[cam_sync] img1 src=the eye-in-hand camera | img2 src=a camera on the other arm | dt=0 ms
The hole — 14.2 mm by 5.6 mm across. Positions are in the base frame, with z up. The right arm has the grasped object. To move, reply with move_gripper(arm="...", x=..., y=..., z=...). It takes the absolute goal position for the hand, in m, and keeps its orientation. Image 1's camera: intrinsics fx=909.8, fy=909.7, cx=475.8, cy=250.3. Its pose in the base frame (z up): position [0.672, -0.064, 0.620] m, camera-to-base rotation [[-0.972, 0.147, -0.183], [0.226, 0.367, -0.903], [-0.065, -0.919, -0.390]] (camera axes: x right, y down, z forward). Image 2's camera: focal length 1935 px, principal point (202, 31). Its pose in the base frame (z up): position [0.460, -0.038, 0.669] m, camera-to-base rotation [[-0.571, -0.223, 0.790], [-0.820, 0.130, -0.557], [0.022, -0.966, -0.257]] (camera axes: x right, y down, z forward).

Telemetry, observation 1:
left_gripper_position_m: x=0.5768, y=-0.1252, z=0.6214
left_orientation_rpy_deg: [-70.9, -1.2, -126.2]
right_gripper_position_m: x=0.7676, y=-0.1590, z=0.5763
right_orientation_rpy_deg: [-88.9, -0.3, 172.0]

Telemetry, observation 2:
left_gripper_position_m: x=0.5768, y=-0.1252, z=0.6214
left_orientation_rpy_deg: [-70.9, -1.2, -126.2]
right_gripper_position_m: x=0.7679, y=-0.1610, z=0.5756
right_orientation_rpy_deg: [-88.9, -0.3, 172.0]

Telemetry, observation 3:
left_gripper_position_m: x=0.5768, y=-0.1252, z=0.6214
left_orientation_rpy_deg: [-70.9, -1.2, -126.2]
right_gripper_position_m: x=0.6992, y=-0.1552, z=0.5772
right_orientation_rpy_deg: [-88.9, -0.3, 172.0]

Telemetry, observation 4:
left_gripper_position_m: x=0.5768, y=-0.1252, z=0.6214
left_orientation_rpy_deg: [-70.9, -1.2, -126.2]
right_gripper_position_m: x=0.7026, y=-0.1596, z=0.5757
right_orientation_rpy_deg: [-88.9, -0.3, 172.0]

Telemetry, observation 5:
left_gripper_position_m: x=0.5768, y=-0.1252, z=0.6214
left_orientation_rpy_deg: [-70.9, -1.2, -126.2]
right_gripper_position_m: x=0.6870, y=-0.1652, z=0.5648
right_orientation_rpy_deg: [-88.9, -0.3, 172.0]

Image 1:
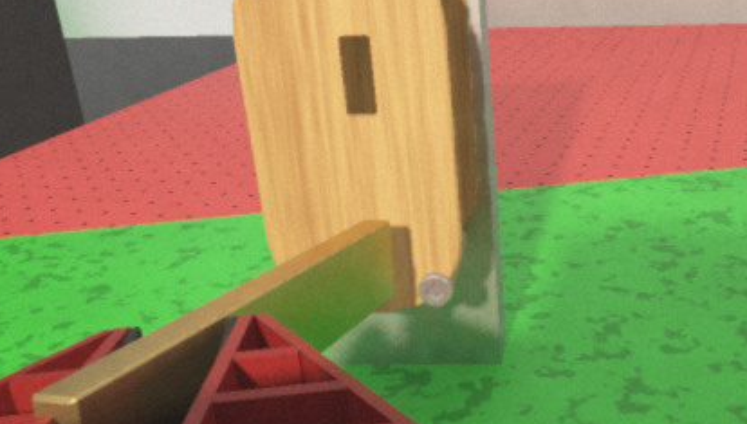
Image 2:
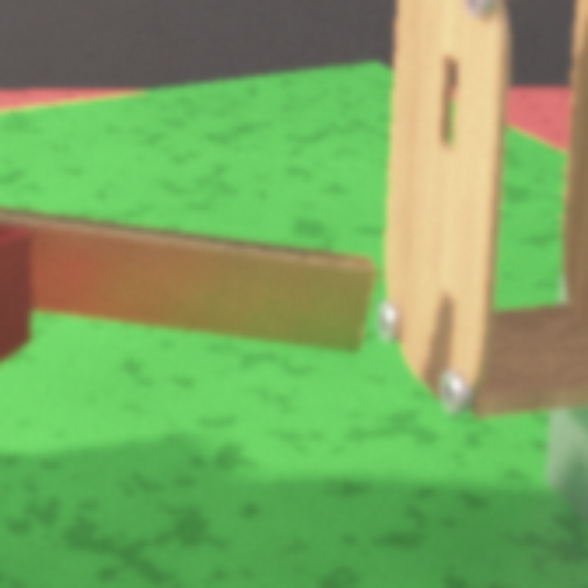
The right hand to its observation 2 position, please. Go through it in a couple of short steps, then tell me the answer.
Now at x=0.6870, y=-0.1652, z=0.5648
Move by x=0.0809, y=0.0042, z=0.0108
x: 0.6870 + 0.0809 = 0.7679
y: -0.1652 + 0.0042 = -0.1610
z: 0.5648 + 0.0108 = 0.5756
=> move_gripper(arm="right", x=0.7679, y=-0.1610, z=0.5756)
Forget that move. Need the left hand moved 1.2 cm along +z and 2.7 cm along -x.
move_gripper(arm="left", x=0.5498, y=-0.1252, z=0.6334)
